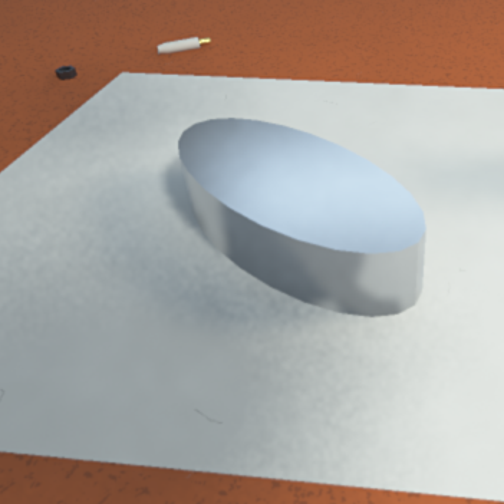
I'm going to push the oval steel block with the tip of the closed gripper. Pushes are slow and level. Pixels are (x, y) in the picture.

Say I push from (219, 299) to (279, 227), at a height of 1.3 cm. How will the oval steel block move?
It slides along with almost no turn.
